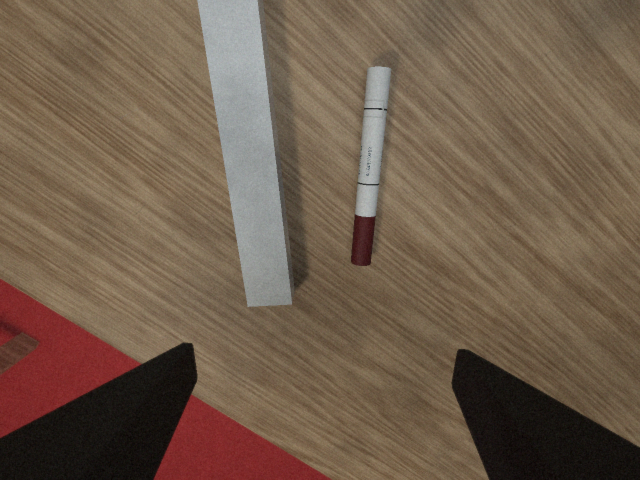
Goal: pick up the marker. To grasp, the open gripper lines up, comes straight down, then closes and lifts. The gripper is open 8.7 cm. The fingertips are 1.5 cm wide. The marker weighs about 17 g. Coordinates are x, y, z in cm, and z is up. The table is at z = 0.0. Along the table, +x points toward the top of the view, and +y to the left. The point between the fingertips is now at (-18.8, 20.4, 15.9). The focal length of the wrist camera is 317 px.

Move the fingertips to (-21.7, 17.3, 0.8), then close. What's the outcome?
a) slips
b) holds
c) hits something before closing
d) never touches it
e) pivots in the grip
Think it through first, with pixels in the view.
Open fingertips: (310, 265) and (417, 267)
Their height above the table: 0.8 cm
Way in: clear.
The fingers overlap it by 0.8 cm from their tips.
Width at the pads: 1.5 cm
Once gripped, the pads press on it about 5° from head-on.
Weight: about 17 g
Center of mass: (369, 175), 6.8 cm horizontally from the middle of where it's gripped
The pads can hold that.
Answer: b

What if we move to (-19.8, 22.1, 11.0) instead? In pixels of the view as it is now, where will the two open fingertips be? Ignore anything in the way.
(202, 309) and (378, 313)

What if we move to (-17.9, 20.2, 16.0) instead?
(196, 339) and (465, 346)

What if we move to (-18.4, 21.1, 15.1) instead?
(184, 335) and (426, 341)
